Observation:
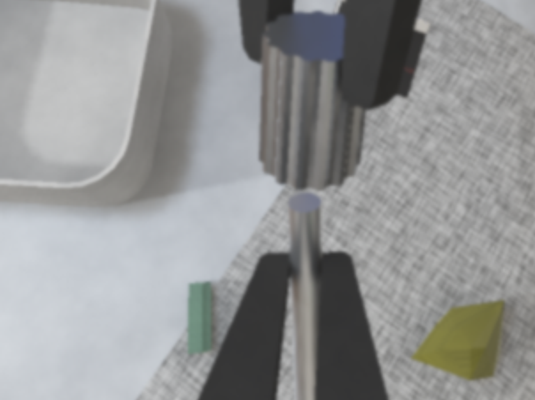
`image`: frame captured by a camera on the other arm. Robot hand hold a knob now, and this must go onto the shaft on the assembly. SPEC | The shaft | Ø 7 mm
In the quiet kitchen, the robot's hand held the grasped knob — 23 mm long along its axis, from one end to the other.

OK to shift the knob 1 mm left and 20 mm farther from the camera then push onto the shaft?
No. Tilt the knob's back end 4 deg left and 7 deg farther from the camera, pivoting on its leading end. Then make that move, and slide it straight on.
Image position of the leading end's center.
(309, 157)
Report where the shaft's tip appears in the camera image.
(304, 202)
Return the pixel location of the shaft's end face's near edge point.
(304, 212)
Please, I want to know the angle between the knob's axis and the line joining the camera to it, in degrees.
52 deg
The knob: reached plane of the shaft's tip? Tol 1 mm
No
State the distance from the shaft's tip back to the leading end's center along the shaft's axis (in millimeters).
22 mm
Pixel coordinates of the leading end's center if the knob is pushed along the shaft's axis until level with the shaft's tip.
(312, 266)
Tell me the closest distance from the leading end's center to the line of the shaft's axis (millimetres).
20 mm
